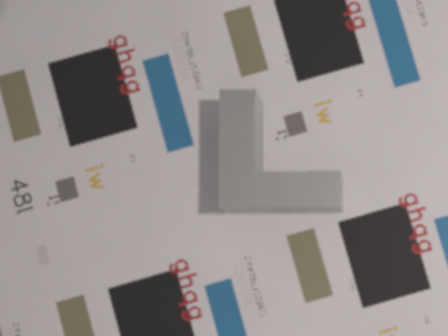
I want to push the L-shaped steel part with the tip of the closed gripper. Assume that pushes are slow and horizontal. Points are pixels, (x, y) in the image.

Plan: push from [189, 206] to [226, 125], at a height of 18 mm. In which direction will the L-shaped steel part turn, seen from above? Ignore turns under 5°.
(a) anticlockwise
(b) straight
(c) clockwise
c
